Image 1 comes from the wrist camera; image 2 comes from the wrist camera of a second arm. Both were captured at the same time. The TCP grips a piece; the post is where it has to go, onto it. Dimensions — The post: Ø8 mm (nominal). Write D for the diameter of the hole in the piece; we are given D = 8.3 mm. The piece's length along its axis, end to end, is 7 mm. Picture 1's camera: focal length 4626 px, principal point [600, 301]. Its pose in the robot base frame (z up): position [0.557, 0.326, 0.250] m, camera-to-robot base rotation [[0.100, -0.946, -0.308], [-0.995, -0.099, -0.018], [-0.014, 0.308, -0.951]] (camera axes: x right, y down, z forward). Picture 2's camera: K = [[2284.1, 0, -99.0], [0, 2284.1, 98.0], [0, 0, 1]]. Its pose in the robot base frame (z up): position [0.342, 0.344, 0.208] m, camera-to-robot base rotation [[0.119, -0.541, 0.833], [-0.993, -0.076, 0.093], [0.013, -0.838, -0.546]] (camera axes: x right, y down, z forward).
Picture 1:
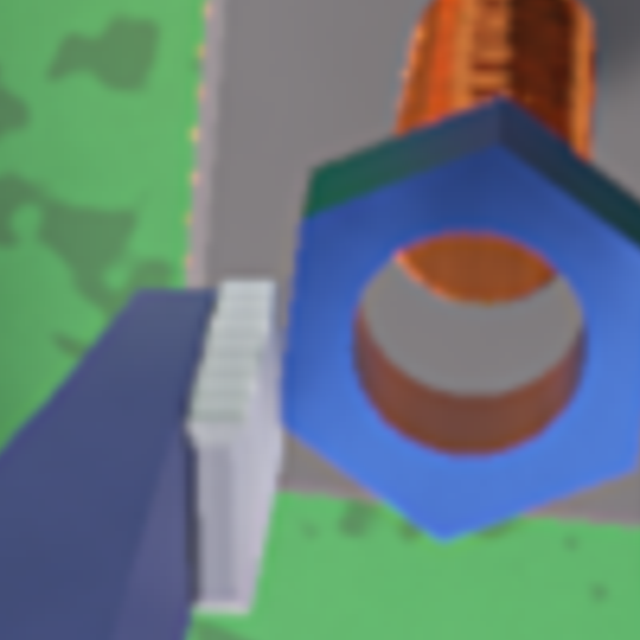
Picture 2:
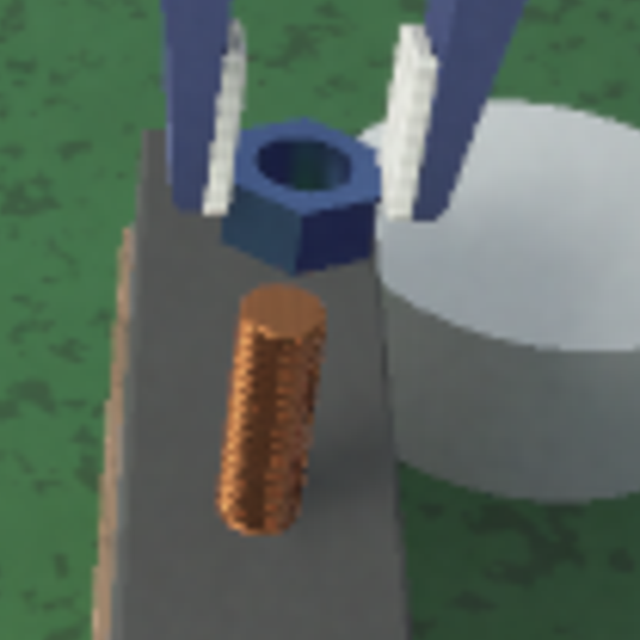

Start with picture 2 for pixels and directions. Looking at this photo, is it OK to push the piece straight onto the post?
Yes. It's lined up and straight, so push it straight on.
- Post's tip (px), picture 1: [484, 212]
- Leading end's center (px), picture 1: [474, 286]
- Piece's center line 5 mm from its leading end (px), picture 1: [470, 329]
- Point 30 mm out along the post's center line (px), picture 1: [449, 484]
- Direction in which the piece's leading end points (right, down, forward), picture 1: [0.00, -0.31, 0.95]
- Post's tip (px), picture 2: [284, 309]
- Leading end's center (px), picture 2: [294, 228]
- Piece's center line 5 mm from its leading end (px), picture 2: [301, 181]
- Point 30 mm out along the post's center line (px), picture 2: [322, 22]
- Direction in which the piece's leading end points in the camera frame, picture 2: [-0.03, 0.84, 0.54]
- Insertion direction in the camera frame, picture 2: [-0.01, 0.84, 0.55]
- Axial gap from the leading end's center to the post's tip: 9.1 mm
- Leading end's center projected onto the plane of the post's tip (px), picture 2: [283, 309]
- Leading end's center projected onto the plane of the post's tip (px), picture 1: [483, 214]
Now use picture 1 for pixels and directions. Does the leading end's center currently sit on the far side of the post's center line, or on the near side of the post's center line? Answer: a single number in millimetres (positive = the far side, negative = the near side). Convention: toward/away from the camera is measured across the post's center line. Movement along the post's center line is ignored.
0.1
